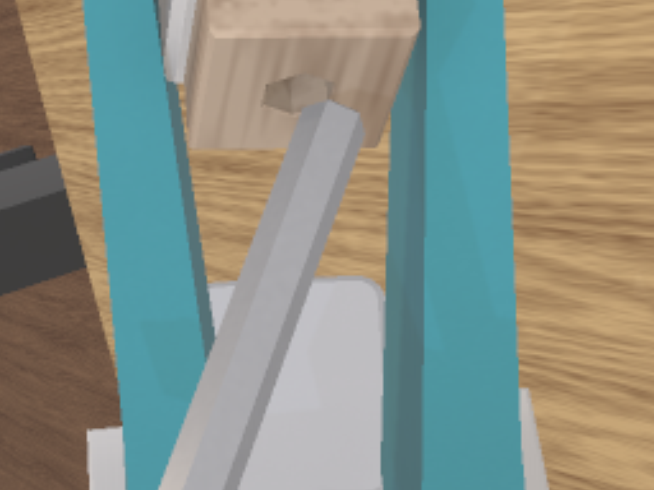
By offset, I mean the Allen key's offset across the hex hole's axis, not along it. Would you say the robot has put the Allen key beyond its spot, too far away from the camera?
No

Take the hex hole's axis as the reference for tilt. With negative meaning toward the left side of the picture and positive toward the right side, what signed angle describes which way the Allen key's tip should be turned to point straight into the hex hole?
-21°

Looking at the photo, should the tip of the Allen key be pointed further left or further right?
It should be pointed further left.

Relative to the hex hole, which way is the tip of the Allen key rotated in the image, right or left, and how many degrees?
Right, 21 degrees

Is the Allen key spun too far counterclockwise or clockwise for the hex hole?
Counterclockwise

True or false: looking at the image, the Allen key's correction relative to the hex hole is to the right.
False

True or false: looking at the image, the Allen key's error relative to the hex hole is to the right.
True
